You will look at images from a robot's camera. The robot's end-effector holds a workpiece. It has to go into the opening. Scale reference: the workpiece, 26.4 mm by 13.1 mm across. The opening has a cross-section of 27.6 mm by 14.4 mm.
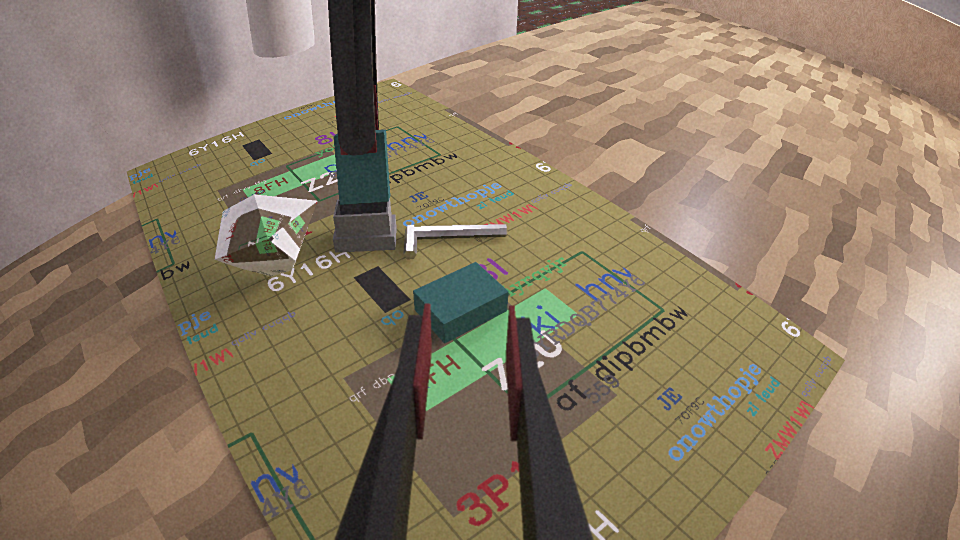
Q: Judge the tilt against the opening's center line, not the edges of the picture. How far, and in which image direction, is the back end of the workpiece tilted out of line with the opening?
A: 2° to the right
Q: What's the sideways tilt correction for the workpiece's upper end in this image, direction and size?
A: Left, 2°
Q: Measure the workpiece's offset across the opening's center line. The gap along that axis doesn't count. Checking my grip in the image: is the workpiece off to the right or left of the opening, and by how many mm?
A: Right, 2 mm
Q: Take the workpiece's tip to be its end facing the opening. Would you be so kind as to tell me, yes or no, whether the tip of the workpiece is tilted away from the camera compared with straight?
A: No
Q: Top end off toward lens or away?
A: away
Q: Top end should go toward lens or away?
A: toward
